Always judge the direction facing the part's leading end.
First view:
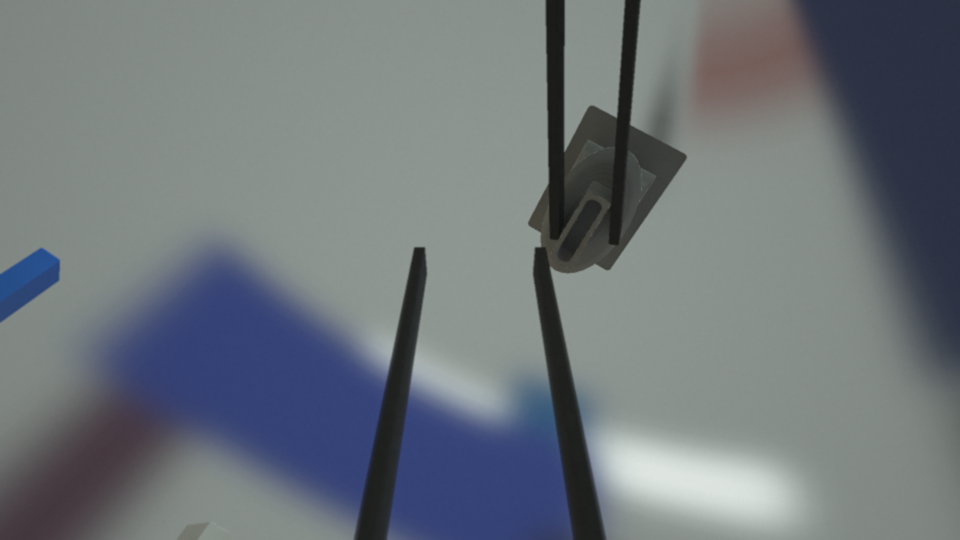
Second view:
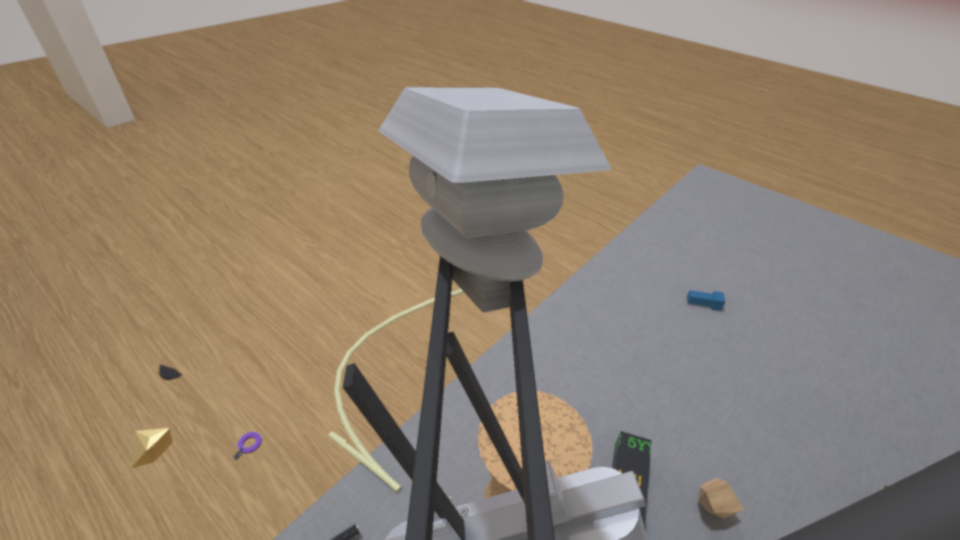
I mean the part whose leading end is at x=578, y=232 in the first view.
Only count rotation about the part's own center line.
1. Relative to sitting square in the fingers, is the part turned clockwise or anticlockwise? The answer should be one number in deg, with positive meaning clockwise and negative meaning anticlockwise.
26
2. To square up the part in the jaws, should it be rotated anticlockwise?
yes
